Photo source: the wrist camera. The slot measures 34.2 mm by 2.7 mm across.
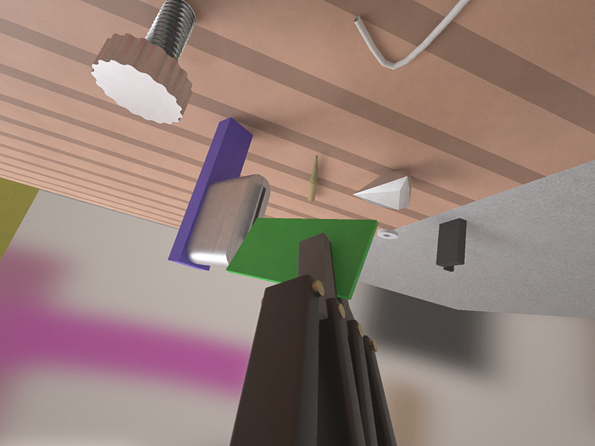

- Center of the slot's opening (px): [257, 212]
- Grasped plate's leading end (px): [243, 243]
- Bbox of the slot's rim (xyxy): [248, 186, 266, 239]
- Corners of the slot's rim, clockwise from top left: [263, 186], [266, 188], [251, 239], [248, 237]
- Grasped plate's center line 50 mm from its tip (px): [318, 252]
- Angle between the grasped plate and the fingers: 61 degrees
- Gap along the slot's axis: 11 mm
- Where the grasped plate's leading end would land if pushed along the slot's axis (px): [231, 243]
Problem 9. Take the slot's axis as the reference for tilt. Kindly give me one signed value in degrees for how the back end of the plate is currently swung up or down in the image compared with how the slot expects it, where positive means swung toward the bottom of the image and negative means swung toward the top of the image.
+2°
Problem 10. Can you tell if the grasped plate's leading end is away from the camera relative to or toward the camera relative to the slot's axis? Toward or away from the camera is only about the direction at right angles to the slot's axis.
Toward
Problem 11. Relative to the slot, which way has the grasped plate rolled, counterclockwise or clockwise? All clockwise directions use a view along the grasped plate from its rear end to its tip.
Clockwise
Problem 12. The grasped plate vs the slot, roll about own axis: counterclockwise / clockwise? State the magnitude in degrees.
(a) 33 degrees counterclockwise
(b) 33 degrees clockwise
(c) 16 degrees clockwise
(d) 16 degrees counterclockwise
c
